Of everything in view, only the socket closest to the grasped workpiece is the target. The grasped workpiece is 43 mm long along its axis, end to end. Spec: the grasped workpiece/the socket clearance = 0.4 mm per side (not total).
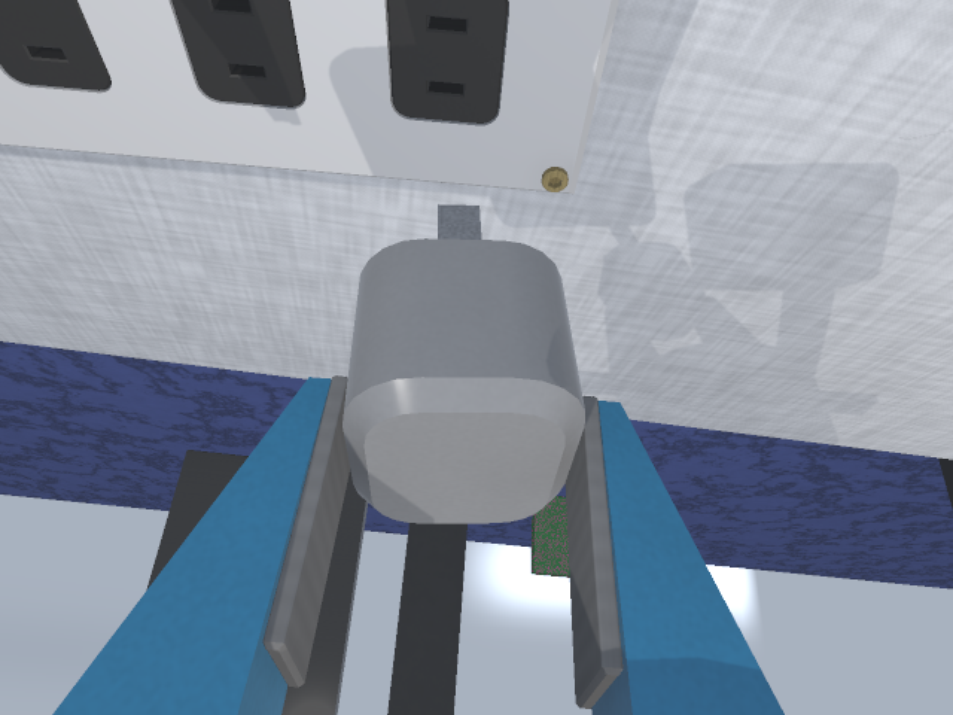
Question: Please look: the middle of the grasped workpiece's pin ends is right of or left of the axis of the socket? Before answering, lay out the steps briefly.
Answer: Tip at (457, 240), socket at (446, 58)
Gap along the axis ≈ 43.8 mm
Pushed straight in, it lands at (473, 88)
Its miss has a component of 31.3 px right
Scale that way ≈ 5.08 px/mm
Offset = 31.3 / 5.08 = 6.2 mm
=> Right
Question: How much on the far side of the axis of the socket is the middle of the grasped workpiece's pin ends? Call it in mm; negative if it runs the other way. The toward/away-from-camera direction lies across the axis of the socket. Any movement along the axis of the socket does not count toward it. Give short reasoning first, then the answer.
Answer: Tip at (457, 240), socket at (446, 58)
Gap along the axis ≈ 43.8 mm
Pushed straight in, it lands at (473, 88)
Its miss has a component of 25.4 px farther from the camera
Scale that way ≈ 4.8 px/mm
Offset = 25.4 / 4.8 = 5.3 mm
=> +5.3
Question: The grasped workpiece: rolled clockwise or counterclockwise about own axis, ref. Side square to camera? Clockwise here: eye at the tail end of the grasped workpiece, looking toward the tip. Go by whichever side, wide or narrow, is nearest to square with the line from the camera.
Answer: Clockwise
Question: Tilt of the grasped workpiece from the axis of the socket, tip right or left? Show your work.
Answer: Tip at (457, 240)
30 mm back along its center line: (460, 389)
If it were straight, that would be at (439, 397)
The difference has a component of 19.1 px right
At about 7.62 px/mm, that's 19.1 / 7.62 = 2.5 mm
Its tail end leans asin(2.5 / 30) = 5° that way, so its tip points left
=> Left
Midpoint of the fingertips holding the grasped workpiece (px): (463, 416)
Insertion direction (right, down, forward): [0.06, -0.80, 0.59]
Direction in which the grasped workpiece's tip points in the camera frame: [-0.04, -0.77, 0.64]
